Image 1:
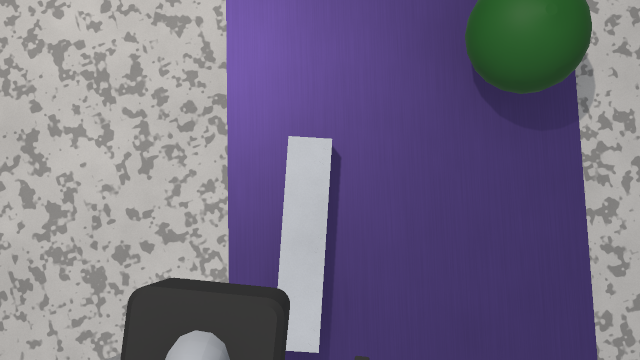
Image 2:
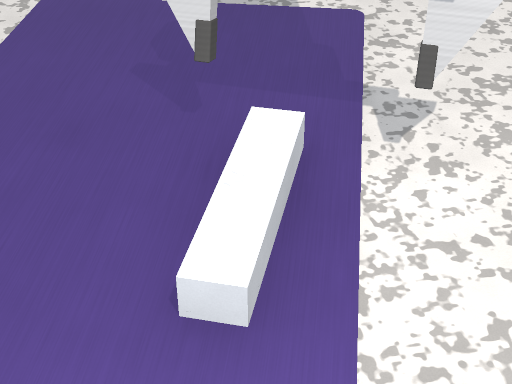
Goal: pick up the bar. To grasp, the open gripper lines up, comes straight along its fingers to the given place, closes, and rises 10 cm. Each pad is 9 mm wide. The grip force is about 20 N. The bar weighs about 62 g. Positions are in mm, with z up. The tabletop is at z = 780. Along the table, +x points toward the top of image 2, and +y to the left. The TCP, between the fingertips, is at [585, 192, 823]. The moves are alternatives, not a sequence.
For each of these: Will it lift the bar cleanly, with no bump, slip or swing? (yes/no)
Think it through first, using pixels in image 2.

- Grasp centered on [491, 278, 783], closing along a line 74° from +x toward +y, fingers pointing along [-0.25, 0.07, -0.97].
Open fingertips: [0, 248] and [222, 292]
Their height above the table: 3 mm
Way in: a finger hits the bar at [231, 245].
Answer: no

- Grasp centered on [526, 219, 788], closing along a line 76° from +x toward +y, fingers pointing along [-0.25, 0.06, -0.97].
Open fingertips: [149, 190] and [364, 223]
Their height above the table: 8 mm
Way in: clear.
The fingers overlap it by 14 mm from their tips.
Width at the pads: 26 mm
Once gripped, the pads press on it head-on.
Weight: about 62 g
Center of mass: [250, 201]
The pads can hold that.
Answer: yes

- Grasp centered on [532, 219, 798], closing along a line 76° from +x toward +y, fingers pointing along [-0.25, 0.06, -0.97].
Open fingertips: [149, 165] and [365, 197]
Their height above the table: 18 mm
Way in: clear.
The fingers overlap it by 3 mm from their tips.
Width at the pads: 26 mm
Once gripped, the pads press on it head-on.
Weight: about 62 g
Center of mass: [250, 201]
The pads can hold that.
Answer: yes

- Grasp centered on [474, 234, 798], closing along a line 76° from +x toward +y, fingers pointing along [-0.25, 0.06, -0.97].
Open fingertips: [93, 249] and [342, 292]
Their height above the table: 18 mm
Way in: clear.
The fingers overlap it by 4 mm from their tips.
Width at the pads: 26 mm
Once gripped, the pads press on it head-on.
Weight: about 62 g
Center of mass: [250, 201]
The pads can hold that.
Answer: yes

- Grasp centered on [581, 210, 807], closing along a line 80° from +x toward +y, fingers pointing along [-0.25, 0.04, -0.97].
Open fingertips: [174, 97] and [374, 114]
Their height above the table: 27 mm
Way in: clear.
Between the pads: nothing. They close 6 mm short of it.
Answer: no

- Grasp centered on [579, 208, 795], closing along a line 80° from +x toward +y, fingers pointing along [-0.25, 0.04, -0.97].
Open fingertips: [178, 121] and [375, 139]
Their height above the table: 15 mm
Way in: clear.
The fingers overlap it by 6 mm from their tips.
Width at the pads: 27 mm
Once gripped, the pads press on it head-on.
Weight: about 62 g
Center of mass: [250, 201]
The pads can hold that.
Answer: yes
